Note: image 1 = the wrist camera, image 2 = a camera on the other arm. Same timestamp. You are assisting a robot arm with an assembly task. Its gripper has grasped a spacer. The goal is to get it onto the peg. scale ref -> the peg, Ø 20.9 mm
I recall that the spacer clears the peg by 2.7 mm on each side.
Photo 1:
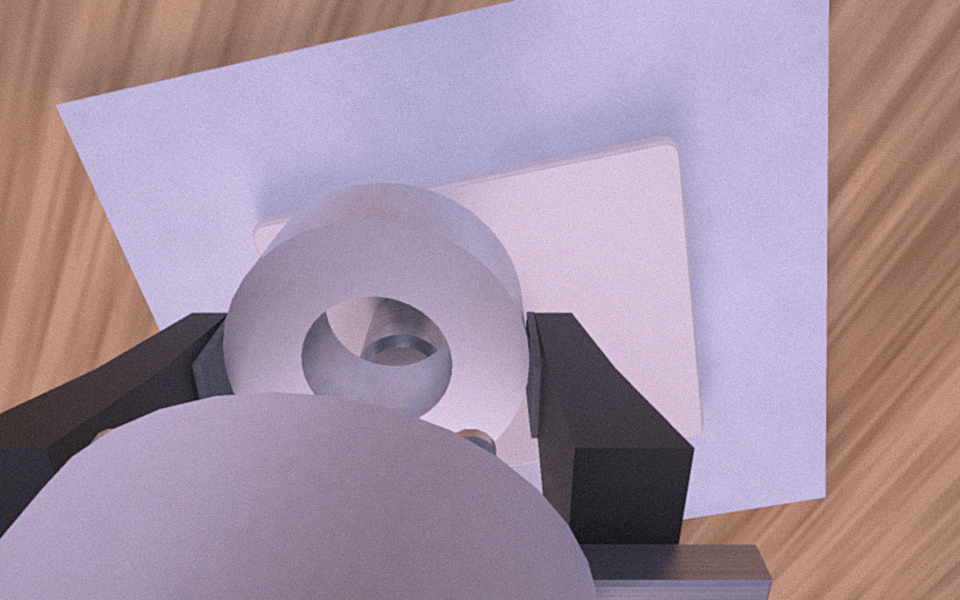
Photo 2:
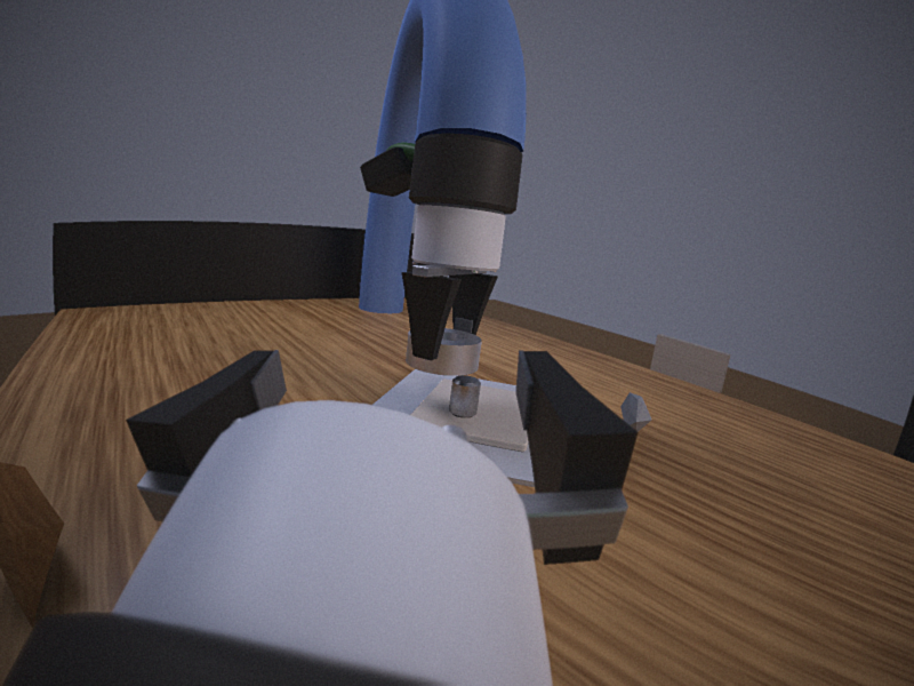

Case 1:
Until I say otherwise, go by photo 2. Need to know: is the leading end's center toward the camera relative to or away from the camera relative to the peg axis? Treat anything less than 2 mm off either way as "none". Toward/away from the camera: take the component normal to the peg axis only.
away
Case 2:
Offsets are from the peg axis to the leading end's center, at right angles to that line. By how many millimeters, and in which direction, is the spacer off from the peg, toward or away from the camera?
7.7 mm away from the camera
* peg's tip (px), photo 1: (402, 380)
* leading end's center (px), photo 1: (391, 310)
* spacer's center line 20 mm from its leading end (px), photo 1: (378, 360)
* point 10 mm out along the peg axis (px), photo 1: (397, 405)
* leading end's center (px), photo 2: (441, 364)
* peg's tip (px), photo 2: (467, 379)
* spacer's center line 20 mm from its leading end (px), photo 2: (444, 337)
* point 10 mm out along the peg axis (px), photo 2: (468, 365)
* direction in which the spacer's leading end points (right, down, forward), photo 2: [-0.11, 0.97, 0.23]
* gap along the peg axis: 6.7 mm
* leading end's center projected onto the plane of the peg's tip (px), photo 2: (441, 372)
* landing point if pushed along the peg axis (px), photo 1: (394, 296)
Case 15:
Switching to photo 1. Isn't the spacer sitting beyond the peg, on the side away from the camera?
No
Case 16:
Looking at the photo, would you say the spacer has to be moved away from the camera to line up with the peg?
Yes
